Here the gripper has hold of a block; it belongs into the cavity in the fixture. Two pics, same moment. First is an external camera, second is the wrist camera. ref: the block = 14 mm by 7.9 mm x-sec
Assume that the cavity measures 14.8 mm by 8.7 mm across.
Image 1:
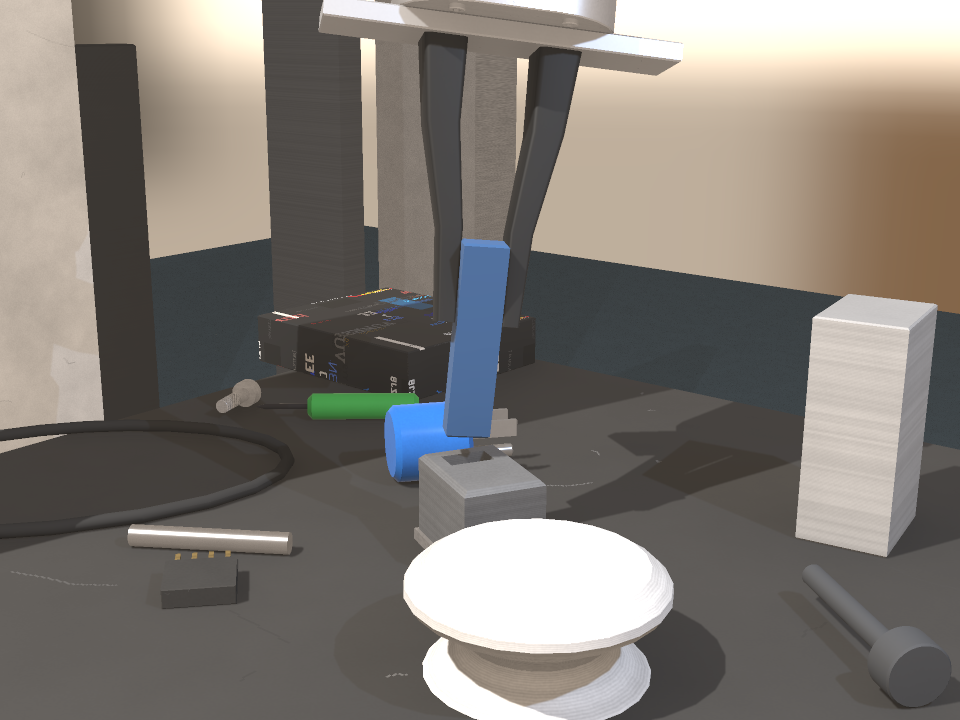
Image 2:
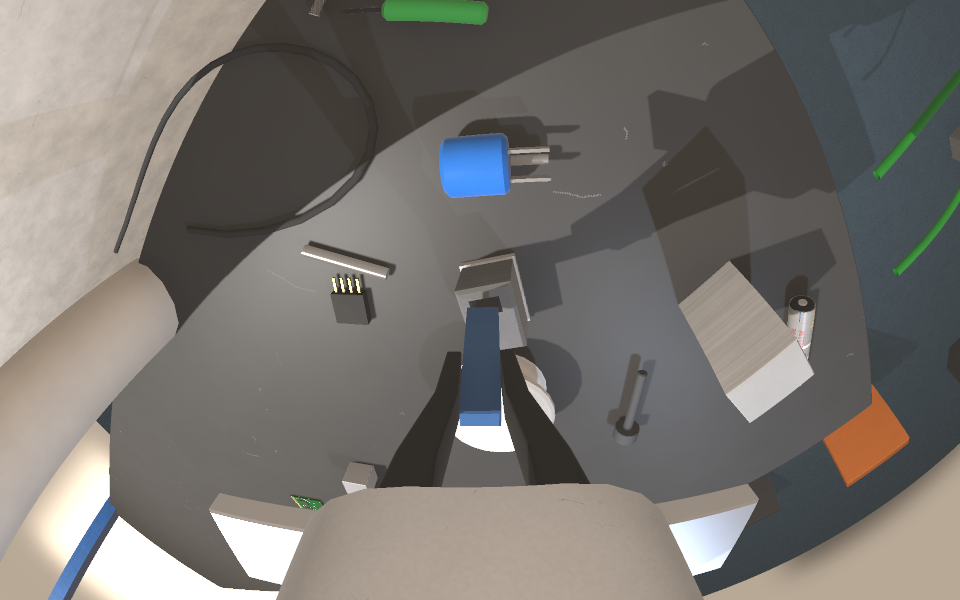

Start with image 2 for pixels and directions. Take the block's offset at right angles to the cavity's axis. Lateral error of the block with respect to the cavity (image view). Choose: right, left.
Left
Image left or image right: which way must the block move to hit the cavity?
Image right
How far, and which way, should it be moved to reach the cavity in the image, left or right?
0.6 mm right
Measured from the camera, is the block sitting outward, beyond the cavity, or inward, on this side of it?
Inward
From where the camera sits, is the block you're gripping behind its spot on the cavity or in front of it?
In front
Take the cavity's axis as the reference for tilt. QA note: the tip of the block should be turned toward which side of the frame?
Right
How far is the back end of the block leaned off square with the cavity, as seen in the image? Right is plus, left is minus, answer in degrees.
5.3°
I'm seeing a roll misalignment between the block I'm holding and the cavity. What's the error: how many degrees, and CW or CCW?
13.9° CW
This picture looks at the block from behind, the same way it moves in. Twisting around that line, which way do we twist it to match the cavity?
Counterclockwise.
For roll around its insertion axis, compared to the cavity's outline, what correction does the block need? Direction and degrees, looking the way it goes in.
Counterclockwise 13.9°
